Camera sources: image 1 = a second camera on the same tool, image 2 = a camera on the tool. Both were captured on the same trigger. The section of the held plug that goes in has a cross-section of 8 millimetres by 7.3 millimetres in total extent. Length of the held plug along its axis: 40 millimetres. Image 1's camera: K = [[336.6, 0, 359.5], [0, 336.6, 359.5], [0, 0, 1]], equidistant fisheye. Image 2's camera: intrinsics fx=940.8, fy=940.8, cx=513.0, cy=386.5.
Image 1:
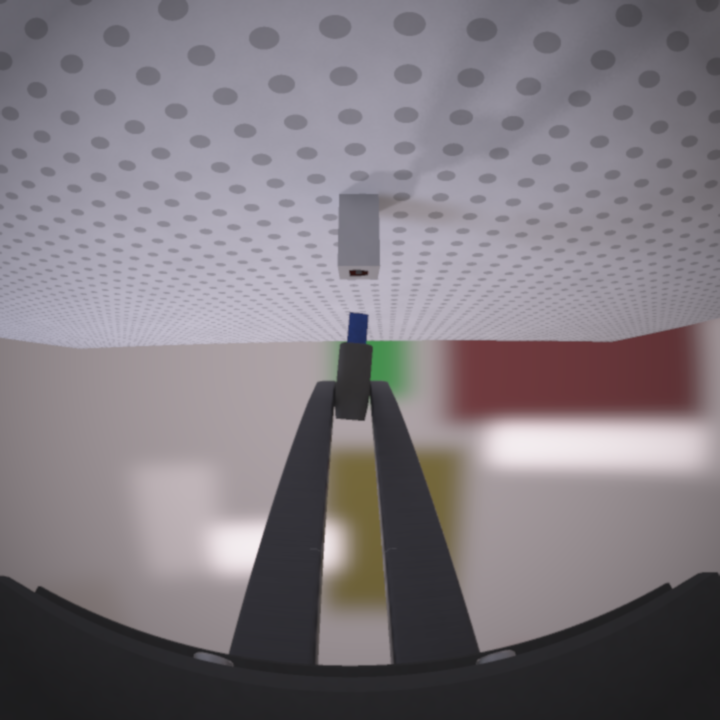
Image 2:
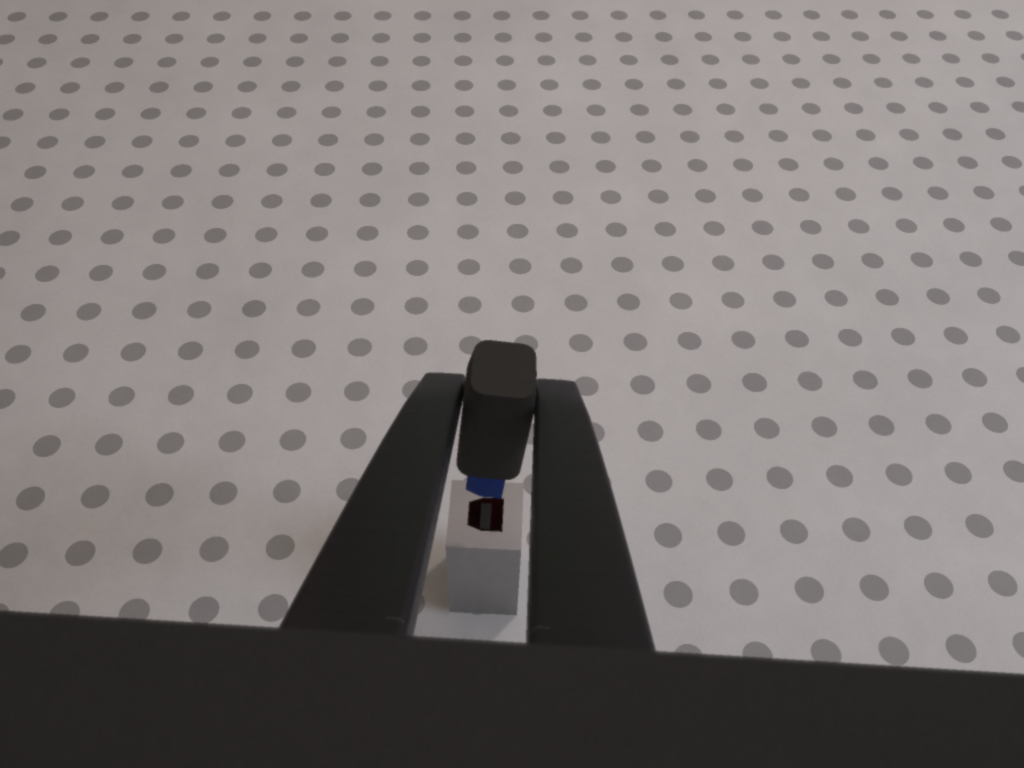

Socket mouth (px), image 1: [358, 273]
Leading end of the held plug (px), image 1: [359, 315]
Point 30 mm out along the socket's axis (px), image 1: [358, 347]
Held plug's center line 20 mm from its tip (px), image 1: [354, 367]
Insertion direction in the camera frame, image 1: [0.00, -1.00, 0.07]
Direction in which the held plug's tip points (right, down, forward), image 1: [0.08, -0.99, 0.14]
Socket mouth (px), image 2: [485, 514]
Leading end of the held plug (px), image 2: [484, 479]
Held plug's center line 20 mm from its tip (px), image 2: [493, 428]
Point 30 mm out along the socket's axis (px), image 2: [485, 434]
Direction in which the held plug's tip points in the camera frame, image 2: [-0.11, 0.55, 0.83]
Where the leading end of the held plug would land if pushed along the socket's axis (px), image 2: [484, 524]
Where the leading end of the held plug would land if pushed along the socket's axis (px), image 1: [358, 271]

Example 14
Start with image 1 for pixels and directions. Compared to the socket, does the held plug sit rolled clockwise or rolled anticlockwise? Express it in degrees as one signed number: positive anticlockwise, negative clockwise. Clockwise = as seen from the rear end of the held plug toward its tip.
-0.8

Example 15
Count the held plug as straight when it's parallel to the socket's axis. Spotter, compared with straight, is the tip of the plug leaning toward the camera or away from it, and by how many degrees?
Away from the camera, 4.4°

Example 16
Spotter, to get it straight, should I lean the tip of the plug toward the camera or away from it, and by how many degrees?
Toward the camera, 4.4°

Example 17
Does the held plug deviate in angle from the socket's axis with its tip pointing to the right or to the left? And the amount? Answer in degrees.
4.8° right

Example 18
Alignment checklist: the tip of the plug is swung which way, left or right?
right

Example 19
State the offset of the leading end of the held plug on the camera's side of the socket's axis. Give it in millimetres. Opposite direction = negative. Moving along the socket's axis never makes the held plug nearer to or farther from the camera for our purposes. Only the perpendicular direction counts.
2.6

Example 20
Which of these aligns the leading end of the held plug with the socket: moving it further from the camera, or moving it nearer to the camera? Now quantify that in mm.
2.6 mm further
